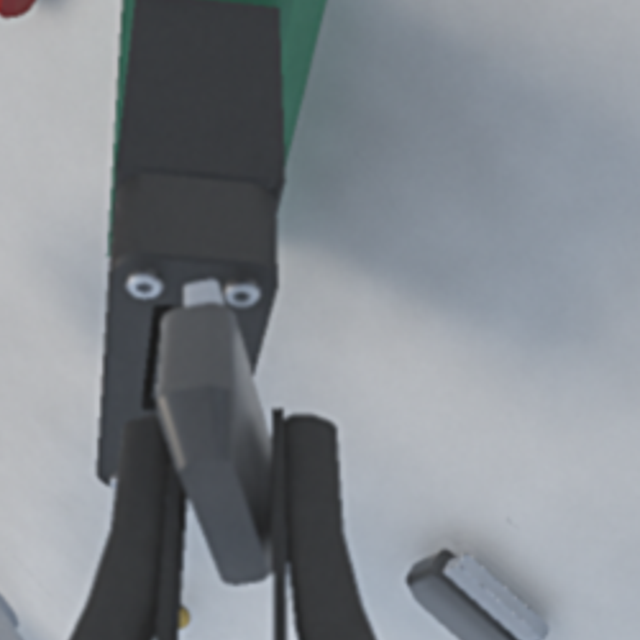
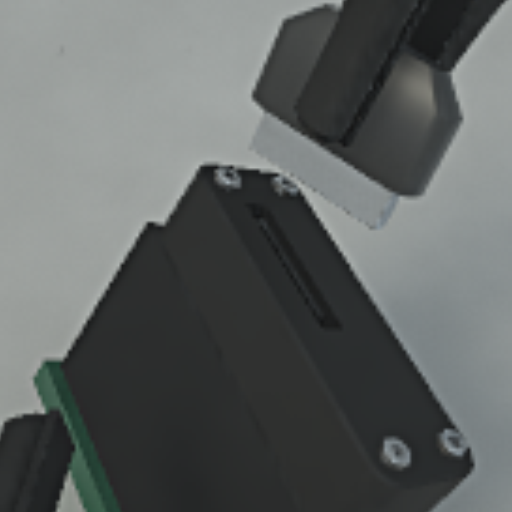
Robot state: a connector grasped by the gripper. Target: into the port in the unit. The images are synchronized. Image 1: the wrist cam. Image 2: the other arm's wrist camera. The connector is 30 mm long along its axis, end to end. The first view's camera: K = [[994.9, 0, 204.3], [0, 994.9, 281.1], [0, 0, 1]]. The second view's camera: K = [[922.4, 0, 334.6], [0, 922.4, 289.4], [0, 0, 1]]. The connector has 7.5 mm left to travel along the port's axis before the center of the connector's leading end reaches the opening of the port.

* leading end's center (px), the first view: (224, 358)
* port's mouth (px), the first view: (161, 362)
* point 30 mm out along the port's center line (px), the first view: (151, 534)
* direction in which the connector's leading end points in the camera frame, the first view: [0.01, -0.63, 0.78]
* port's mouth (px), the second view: (293, 264)
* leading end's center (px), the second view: (315, 186)
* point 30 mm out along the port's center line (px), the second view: (388, 136)
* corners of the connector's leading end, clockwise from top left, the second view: (247, 146), (260, 144), (385, 227), (374, 231)
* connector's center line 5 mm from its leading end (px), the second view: (326, 163)
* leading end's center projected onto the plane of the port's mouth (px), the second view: (294, 215)
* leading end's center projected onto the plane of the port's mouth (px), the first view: (225, 318)
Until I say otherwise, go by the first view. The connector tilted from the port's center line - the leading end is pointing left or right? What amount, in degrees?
1° left
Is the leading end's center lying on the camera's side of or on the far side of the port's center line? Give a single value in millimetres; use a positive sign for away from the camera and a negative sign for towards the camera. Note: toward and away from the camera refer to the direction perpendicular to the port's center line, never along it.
-13
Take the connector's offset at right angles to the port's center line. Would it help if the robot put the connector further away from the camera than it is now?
Yes
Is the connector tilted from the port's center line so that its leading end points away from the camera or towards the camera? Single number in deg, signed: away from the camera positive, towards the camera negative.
+12
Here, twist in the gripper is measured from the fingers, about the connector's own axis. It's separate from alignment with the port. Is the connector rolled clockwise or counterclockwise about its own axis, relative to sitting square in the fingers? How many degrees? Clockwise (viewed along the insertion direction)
10° counterclockwise
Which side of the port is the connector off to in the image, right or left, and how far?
Right, 10 mm
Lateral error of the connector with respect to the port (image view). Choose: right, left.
Right
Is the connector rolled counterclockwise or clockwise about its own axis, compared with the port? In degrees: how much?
20° counterclockwise
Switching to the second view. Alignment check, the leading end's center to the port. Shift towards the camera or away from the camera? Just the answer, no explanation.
towards
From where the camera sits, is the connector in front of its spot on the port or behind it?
behind
